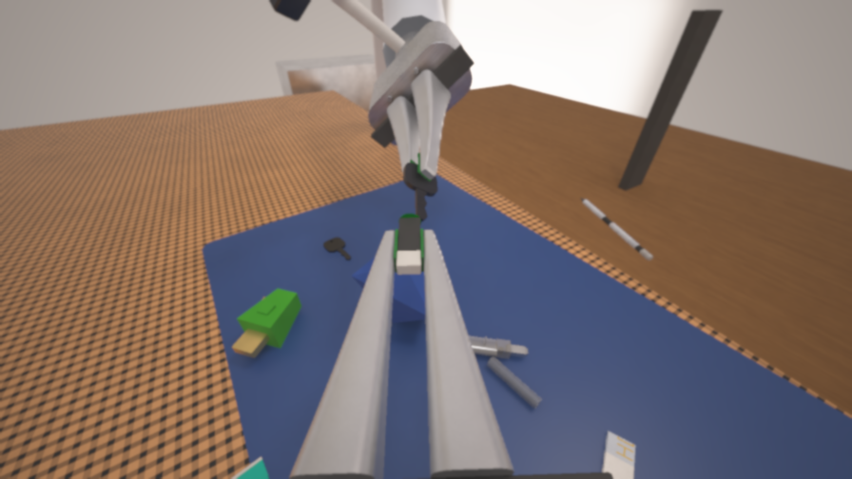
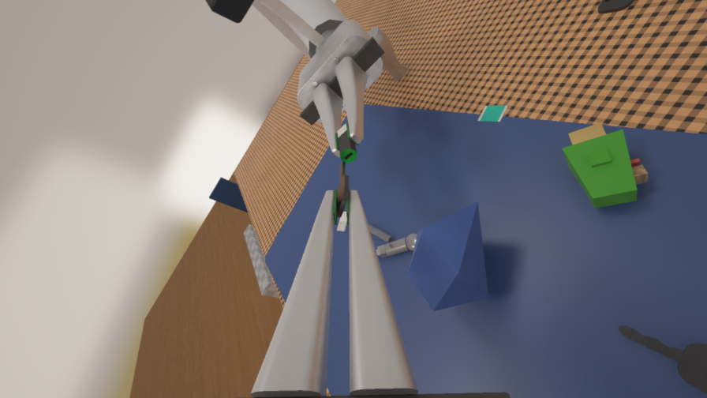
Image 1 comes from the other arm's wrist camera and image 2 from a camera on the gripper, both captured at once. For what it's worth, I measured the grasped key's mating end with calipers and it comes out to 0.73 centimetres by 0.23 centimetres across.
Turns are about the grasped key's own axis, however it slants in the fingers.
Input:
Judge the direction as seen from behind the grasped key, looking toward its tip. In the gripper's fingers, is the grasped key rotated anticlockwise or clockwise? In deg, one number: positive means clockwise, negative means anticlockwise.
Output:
17
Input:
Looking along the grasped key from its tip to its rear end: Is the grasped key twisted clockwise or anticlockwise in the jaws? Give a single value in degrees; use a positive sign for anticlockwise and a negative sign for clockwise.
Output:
17
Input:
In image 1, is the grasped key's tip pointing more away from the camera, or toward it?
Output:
toward
